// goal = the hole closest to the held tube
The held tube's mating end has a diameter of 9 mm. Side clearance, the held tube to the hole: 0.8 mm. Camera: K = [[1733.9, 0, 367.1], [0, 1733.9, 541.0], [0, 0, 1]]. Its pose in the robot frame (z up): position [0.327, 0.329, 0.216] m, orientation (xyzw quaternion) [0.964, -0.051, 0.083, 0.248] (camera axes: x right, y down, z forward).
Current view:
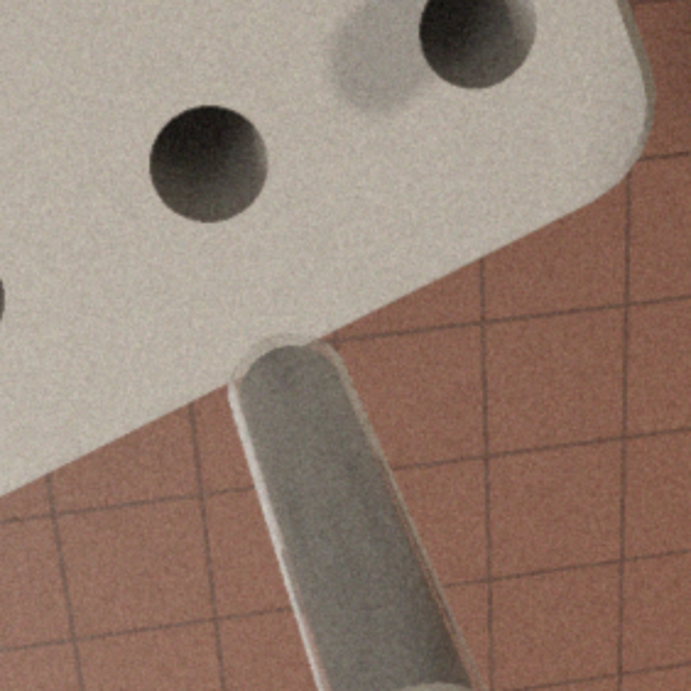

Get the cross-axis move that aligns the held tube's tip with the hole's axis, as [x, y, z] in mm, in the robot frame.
[-1.7, 7.5, 0.0]

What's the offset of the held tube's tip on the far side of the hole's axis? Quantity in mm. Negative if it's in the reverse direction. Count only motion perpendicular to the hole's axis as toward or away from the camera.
7.7

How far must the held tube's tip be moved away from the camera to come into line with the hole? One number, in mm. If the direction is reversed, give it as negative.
-7.7

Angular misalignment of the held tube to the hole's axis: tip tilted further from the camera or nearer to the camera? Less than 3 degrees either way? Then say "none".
nearer

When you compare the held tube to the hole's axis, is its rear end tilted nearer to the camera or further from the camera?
further

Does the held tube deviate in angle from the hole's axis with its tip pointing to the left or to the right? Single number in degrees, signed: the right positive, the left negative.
0

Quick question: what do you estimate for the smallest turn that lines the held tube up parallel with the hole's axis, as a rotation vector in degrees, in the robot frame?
[-5, -1, 0]

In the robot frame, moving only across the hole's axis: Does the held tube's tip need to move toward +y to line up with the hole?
yes

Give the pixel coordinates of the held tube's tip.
(286, 382)

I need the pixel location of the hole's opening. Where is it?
(209, 165)

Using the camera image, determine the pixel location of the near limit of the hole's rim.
(188, 108)

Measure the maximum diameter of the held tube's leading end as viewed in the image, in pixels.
109 px

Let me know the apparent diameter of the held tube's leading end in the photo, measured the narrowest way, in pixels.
94 px

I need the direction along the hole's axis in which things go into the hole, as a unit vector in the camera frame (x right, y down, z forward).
[-0.18, -0.47, 0.86]

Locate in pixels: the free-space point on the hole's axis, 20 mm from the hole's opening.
(236, 237)

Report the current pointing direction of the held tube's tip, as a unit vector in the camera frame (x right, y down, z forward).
[-0.21, -0.55, 0.81]

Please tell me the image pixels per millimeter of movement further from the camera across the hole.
11.2

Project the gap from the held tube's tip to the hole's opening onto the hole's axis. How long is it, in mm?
31.8 mm

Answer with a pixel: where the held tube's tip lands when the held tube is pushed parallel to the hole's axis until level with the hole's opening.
(235, 244)

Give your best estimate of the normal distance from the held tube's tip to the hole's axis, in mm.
7.7 mm
